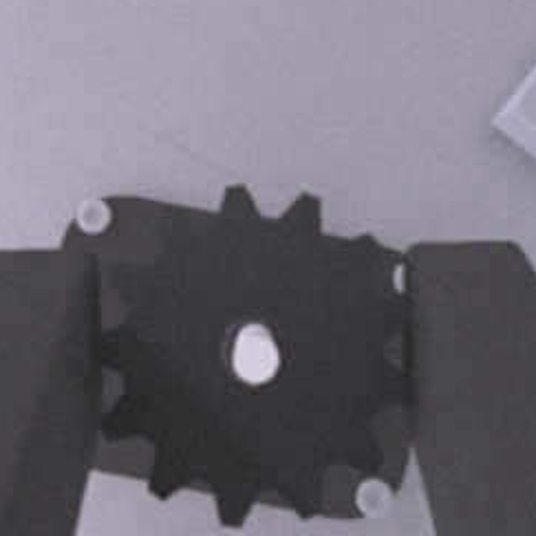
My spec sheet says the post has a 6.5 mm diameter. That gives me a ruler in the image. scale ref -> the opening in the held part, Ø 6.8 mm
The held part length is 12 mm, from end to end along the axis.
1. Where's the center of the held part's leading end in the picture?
(255, 350)
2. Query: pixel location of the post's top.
(255, 359)
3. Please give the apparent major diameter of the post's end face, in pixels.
46 px
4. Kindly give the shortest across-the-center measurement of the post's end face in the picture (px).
44 px
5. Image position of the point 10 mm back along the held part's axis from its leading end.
(253, 350)
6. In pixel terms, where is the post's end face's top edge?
(255, 336)
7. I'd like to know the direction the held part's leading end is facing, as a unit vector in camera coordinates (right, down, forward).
[0.00, 0.27, 0.96]
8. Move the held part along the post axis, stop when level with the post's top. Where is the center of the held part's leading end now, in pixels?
(254, 334)
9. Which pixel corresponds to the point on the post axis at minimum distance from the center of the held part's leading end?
(256, 383)
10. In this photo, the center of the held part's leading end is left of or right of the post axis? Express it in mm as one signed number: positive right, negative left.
0
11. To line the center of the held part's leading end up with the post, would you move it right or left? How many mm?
0 mm
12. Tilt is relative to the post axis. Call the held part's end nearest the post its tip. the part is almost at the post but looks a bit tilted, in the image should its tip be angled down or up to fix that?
its tip should be angled up.
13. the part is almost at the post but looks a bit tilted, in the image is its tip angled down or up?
its tip is angled down.
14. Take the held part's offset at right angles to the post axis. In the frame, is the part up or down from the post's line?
It's up from the line in the frame.
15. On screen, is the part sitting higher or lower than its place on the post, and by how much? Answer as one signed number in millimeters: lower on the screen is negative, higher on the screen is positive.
+3 mm
